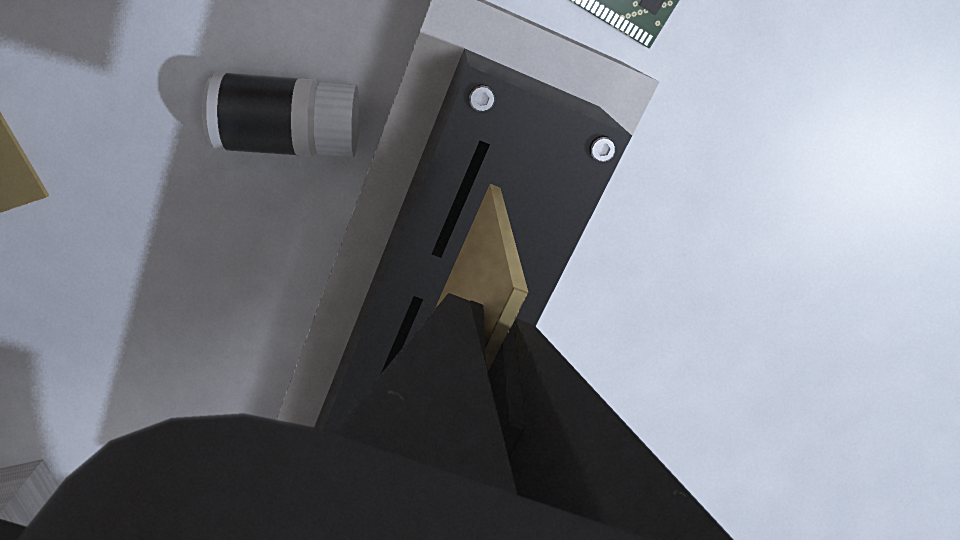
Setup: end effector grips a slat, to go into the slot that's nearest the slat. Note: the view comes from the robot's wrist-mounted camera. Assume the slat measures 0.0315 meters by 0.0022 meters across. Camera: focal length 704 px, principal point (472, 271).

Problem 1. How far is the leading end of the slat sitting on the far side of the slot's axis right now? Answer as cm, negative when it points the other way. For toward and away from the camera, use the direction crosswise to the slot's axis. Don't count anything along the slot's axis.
-0.01
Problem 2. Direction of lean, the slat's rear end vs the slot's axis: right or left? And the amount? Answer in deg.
0.0°
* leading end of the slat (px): (464, 254)
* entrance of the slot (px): (459, 201)
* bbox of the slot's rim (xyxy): [431, 140, 490, 258]
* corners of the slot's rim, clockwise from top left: (479, 140), (490, 144), (441, 258), (431, 254)
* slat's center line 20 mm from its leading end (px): (467, 297)
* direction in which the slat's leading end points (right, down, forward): [-0.04, -0.40, 0.92]
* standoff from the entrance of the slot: 3.57 cm
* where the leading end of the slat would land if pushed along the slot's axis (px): (459, 200)
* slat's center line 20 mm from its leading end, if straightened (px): (467, 297)
